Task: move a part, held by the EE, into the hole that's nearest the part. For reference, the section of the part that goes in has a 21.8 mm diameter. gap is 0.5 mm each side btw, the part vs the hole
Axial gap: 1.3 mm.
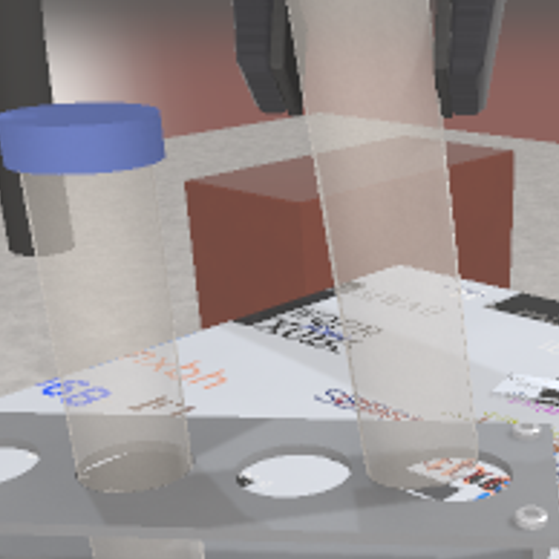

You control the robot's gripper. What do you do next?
Swing the part's upper end 7° right, pivoting on its tip. Move the part 5.9 mm right. Then guide it straight in.
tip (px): (423, 466)
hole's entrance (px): (453, 473)
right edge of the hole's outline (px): (512, 473)
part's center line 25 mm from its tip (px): (405, 342)
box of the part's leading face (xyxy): [372, 444, 473, 490]
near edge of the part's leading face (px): (422, 489)
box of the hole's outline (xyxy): [394, 447, 512, 501]
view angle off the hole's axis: 63°
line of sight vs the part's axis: 65°
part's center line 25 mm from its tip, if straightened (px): (422, 342)
